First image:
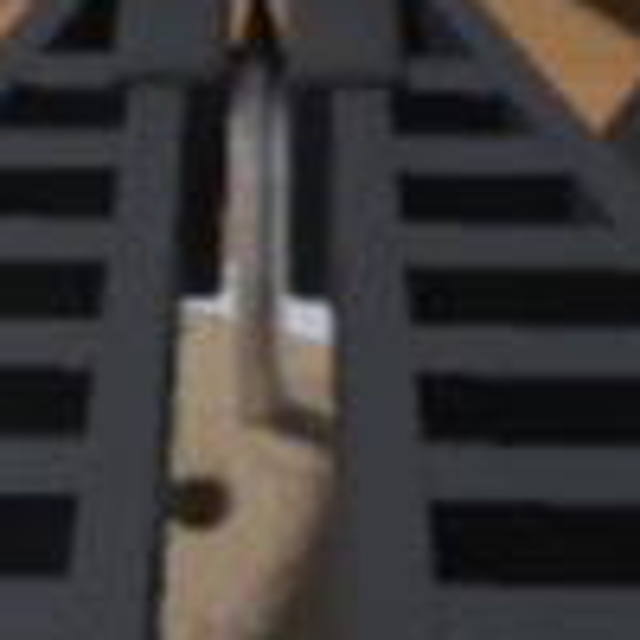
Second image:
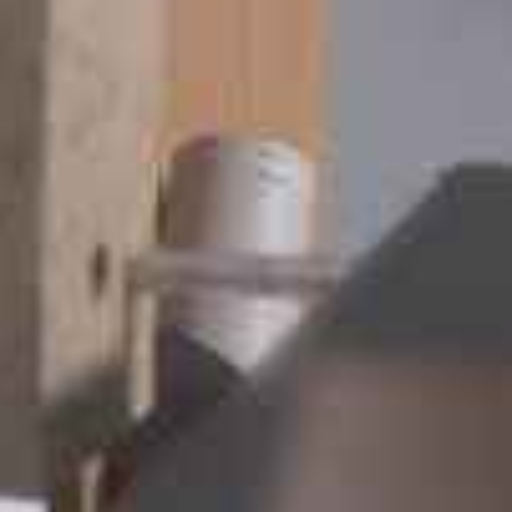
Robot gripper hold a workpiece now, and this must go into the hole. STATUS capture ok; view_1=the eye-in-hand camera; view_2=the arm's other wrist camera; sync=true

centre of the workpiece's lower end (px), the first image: (260,405)
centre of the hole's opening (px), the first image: (199,501)
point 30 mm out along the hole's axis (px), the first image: (201,91)
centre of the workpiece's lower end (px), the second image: (133,270)
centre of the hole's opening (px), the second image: (99,274)
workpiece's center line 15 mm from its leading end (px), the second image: (323,279)
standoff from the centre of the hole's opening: 0.0002 m
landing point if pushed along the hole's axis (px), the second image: (131,270)
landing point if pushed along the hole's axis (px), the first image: (260,407)
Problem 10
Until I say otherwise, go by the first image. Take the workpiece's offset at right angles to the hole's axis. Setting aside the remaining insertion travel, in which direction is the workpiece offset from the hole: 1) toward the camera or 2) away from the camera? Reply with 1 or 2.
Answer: 2
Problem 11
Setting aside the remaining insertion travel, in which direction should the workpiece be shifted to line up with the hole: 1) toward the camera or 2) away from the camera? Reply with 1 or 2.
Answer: 1
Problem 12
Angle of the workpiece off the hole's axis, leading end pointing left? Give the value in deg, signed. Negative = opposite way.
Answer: -1
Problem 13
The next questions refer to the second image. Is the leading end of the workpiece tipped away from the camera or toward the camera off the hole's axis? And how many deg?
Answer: away, 1 degree
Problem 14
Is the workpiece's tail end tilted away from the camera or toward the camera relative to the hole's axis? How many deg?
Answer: toward, 1 degree
